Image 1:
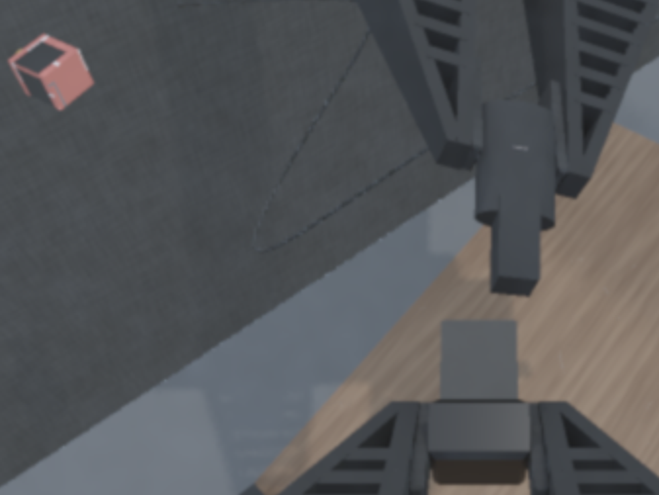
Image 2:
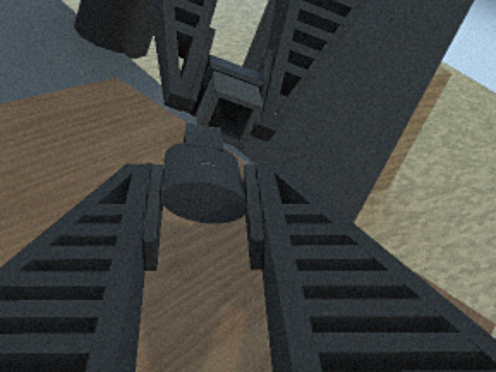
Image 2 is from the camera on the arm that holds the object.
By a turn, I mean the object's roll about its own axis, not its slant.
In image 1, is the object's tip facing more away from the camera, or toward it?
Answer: Toward
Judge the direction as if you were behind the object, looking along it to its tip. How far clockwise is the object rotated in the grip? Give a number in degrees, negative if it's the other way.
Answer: 10
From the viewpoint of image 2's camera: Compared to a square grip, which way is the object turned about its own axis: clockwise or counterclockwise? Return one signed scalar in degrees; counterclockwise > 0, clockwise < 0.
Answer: -10
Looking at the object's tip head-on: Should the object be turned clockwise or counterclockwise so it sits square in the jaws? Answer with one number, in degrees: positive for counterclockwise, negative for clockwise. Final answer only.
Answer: -10
